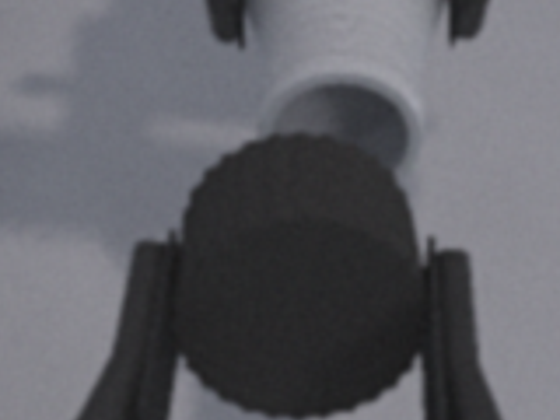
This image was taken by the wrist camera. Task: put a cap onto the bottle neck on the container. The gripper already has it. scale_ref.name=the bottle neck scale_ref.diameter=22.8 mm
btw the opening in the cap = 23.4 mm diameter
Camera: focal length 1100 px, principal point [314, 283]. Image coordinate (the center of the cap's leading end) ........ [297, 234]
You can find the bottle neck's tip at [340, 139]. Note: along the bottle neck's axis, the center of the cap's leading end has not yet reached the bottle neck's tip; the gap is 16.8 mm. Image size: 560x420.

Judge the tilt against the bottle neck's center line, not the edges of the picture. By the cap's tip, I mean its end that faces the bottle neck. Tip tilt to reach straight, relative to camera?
10° toward the camera.

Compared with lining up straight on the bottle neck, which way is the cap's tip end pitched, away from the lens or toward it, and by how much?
Away from the lens, 10°

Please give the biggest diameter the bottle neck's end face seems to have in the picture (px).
161 px

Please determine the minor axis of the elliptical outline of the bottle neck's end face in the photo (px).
126 px

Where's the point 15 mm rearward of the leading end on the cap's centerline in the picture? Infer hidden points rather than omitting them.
[300, 306]

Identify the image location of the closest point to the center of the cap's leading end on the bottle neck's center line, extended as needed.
[338, 224]

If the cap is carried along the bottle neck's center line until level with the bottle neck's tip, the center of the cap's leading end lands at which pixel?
[303, 148]

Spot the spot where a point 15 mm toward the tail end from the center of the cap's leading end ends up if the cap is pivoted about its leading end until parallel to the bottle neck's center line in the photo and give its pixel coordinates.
[292, 322]
